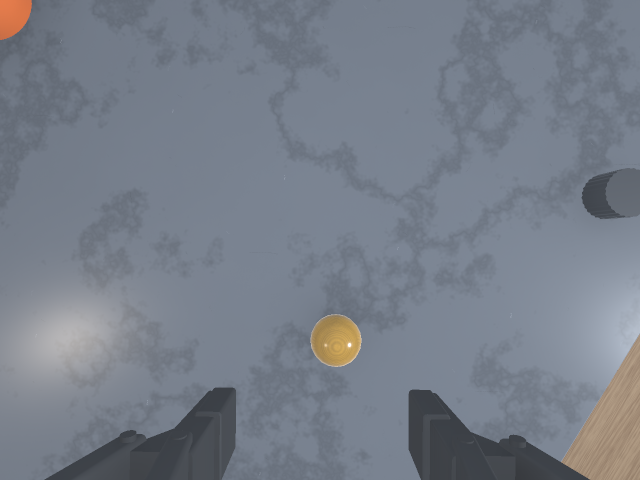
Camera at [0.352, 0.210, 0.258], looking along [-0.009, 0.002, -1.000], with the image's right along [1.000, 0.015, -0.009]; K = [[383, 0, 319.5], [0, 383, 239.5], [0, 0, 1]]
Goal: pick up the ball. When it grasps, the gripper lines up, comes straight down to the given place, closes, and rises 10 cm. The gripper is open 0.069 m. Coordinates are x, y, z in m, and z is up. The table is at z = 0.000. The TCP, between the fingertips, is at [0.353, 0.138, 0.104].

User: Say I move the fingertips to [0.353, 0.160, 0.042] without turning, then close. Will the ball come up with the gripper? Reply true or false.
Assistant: false
